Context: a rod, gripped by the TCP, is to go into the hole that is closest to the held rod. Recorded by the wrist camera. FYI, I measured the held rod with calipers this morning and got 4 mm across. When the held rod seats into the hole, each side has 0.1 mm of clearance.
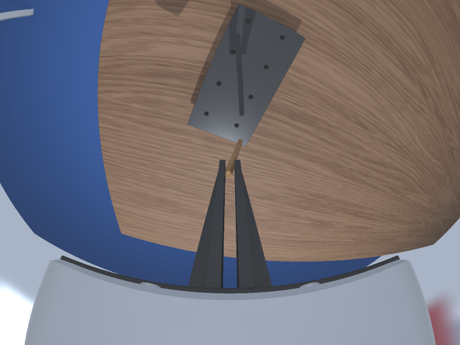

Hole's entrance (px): [236, 125]
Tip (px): [240, 141]
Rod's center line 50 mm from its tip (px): [230, 167]
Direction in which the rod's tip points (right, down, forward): [0.16, -0.46, 0.88]
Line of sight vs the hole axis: 23°
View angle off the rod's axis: 18°
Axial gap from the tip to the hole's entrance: 0.0190 m
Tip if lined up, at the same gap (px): [237, 134]
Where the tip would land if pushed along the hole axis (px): [239, 131]
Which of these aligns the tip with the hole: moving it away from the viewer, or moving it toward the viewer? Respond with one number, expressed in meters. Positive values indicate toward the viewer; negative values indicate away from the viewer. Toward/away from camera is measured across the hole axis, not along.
0.0060
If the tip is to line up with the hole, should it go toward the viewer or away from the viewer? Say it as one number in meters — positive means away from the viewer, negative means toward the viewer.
-0.0060
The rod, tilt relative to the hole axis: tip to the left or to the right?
Right
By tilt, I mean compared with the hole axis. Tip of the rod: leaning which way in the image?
Right
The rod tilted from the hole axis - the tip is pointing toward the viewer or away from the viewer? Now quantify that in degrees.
Away, 12°
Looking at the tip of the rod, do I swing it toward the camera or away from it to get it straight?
Toward
